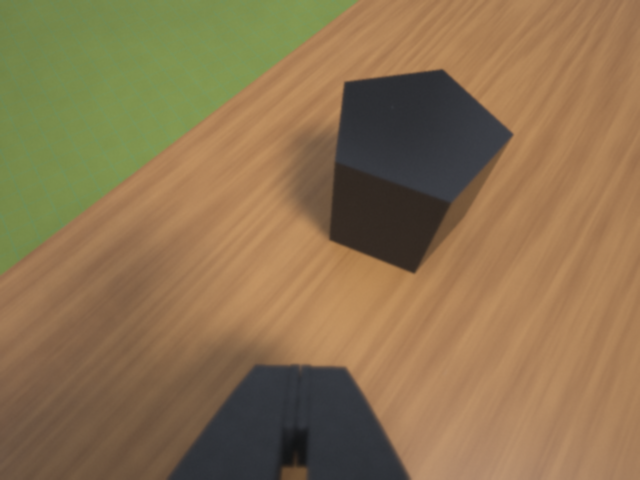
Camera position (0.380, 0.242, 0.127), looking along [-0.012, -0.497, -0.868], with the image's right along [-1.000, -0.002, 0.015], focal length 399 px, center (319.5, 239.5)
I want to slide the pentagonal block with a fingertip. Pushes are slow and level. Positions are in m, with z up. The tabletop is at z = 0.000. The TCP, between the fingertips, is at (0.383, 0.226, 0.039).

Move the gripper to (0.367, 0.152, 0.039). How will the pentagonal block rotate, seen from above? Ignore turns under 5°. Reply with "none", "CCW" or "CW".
CW

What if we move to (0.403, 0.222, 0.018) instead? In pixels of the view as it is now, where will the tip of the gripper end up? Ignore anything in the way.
(227, 377)

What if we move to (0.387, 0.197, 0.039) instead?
(285, 257)

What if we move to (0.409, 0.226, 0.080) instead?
(75, 318)

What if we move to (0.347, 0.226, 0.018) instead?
(441, 397)

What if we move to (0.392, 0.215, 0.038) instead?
(263, 330)

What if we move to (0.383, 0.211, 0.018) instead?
(304, 339)
